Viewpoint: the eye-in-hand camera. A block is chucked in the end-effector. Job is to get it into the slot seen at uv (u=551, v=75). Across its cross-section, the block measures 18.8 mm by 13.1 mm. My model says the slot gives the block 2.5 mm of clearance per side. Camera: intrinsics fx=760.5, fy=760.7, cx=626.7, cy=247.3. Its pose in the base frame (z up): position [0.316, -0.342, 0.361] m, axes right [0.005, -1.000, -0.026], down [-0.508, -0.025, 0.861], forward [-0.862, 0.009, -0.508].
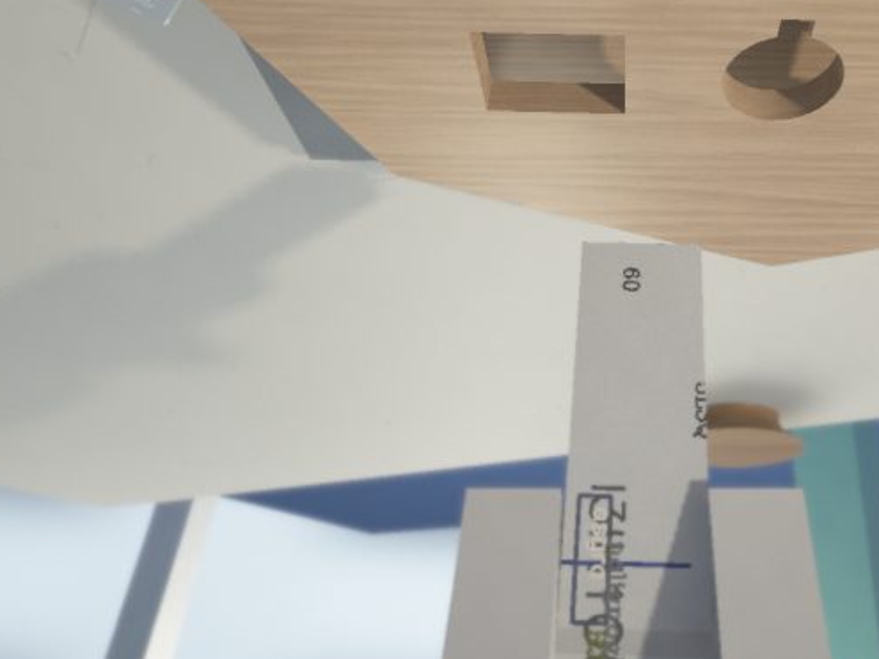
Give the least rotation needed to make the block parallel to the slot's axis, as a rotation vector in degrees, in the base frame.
[0, 0, 0]

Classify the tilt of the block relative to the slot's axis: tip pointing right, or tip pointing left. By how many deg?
0 degrees

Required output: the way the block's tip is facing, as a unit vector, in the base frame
[0.00, 0.00, -1.00]

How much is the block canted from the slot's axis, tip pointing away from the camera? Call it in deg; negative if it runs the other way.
0

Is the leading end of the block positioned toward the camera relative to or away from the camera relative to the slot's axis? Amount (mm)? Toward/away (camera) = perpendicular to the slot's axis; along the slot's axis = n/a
16.1 mm away

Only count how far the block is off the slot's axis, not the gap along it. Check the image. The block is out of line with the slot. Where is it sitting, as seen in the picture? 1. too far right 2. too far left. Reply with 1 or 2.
1

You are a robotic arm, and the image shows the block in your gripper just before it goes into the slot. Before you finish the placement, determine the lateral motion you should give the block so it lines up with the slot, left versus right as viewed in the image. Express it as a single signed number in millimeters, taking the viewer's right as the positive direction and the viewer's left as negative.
-16.4 mm

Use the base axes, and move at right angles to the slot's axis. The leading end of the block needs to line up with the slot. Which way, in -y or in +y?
+y
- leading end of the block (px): (641, 263)
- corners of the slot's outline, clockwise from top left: (468, 32), (625, 35), (625, 114), (487, 110)
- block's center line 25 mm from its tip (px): (638, 409)
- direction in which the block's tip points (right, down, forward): [0.03, -0.86, 0.51]
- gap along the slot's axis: 25.0 mm
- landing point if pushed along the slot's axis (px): (643, 143)
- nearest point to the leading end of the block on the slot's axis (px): (538, 203)
